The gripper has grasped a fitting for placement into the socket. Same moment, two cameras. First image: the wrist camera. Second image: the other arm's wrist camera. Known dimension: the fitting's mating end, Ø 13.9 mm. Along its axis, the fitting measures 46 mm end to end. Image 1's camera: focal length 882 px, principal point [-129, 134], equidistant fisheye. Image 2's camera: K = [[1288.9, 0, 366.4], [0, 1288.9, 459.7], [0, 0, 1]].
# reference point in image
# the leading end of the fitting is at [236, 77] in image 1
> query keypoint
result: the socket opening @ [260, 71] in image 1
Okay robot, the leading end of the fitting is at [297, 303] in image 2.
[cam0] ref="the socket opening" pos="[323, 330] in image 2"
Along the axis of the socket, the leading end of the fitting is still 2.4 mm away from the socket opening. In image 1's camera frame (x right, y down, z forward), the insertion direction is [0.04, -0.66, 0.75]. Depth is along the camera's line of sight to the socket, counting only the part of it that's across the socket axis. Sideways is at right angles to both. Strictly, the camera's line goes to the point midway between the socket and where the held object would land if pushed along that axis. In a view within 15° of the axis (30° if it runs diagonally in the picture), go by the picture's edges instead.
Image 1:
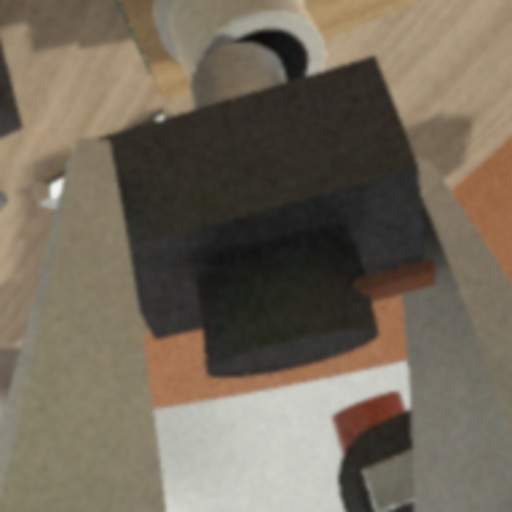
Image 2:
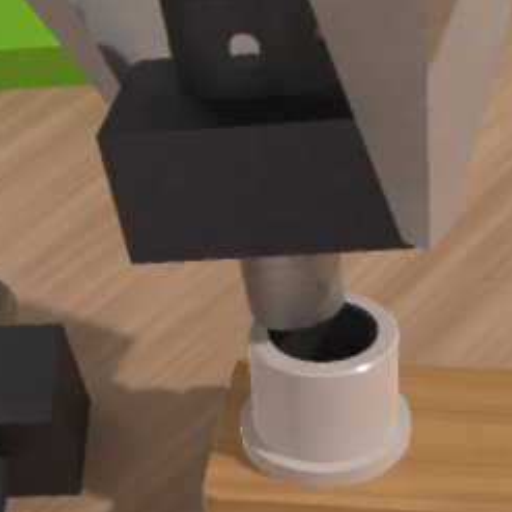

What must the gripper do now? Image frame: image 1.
Swing the fitting's tail end 7° to the right, pivoting on its tip. Move the fitting 3.6 mm to the right and 3.1 mm away from the viewer. Then slide it straight in.
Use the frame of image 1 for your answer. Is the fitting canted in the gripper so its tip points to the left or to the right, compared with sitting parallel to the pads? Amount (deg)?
right, 5°
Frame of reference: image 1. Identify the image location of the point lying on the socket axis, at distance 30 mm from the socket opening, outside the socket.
[325, 220]
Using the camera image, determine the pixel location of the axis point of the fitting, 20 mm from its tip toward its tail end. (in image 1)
[260, 182]
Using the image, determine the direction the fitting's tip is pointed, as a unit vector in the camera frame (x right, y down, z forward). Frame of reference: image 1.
[0.13, -0.71, 0.69]
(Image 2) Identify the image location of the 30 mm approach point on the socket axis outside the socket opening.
[318, 133]
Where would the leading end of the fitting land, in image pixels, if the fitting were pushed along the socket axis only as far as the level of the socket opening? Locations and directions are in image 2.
[298, 317]
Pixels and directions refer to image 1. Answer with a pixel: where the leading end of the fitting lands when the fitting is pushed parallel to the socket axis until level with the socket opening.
[232, 67]
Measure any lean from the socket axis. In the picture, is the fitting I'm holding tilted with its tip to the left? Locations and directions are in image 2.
No
